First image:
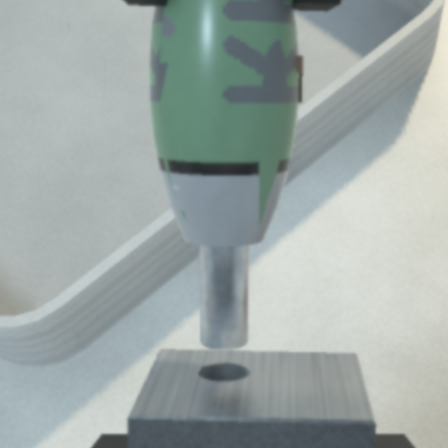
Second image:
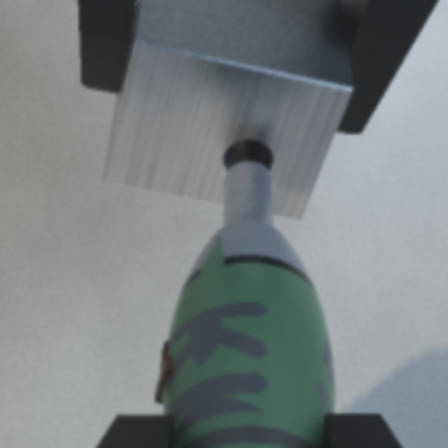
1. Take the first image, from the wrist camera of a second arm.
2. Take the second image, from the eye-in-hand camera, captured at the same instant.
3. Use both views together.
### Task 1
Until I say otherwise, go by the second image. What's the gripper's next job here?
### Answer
It's lined up and straight, so push it straight in.
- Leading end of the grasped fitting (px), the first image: (224, 342)
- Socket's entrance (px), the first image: (224, 371)
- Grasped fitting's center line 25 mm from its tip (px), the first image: (224, 64)
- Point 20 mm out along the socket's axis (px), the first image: (224, 156)
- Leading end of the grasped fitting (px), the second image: (248, 179)
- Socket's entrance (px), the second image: (248, 160)
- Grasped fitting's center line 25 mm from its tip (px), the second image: (248, 393)
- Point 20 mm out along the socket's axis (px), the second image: (248, 315)
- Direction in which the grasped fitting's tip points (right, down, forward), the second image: [0.01, -0.62, 0.78]
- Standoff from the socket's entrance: 2.9 mm
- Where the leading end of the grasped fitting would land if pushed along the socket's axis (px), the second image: (248, 160)
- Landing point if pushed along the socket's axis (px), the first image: (224, 371)

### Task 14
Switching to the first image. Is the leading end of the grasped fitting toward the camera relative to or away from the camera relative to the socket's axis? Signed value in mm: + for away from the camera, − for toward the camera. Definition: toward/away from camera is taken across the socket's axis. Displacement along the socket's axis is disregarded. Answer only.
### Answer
0.0
